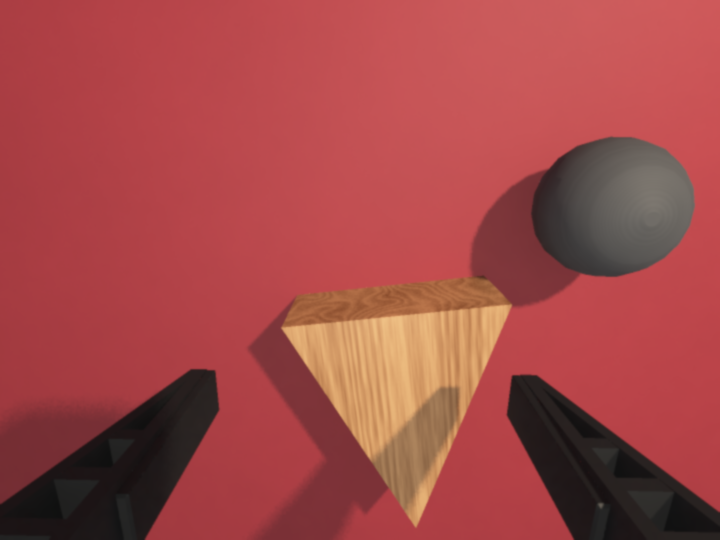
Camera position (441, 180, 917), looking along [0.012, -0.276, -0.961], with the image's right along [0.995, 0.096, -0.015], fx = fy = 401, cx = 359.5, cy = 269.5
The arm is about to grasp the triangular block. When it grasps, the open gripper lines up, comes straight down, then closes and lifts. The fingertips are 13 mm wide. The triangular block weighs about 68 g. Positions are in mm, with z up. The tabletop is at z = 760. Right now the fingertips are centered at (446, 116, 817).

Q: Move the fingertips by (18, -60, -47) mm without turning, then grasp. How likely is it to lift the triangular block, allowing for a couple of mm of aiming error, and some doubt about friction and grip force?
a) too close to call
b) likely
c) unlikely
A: a
